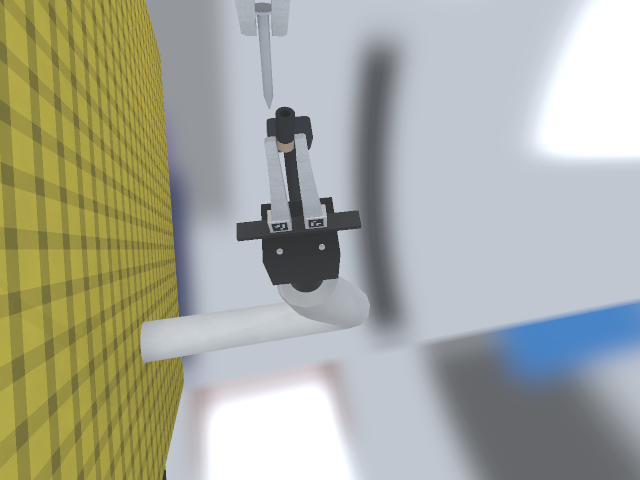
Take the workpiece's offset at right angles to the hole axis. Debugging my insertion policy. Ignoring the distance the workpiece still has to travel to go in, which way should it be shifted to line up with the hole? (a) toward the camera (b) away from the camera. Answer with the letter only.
a

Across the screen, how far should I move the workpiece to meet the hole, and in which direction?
8 mm to the right

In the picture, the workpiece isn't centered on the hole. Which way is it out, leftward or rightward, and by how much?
Leftward, 8 mm

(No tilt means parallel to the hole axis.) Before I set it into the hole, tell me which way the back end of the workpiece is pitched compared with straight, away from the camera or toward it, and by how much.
Away from the camera by 9°

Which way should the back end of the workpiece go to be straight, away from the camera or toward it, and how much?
Toward the camera, 9 degrees.

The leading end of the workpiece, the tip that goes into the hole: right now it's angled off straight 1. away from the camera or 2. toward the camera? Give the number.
2
